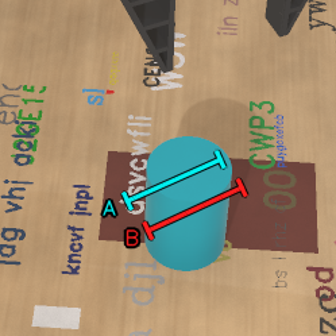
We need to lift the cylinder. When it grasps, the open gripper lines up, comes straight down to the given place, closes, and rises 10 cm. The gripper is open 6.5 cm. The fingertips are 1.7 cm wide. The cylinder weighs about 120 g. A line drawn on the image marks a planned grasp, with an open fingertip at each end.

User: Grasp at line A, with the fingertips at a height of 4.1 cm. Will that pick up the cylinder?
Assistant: Yes.
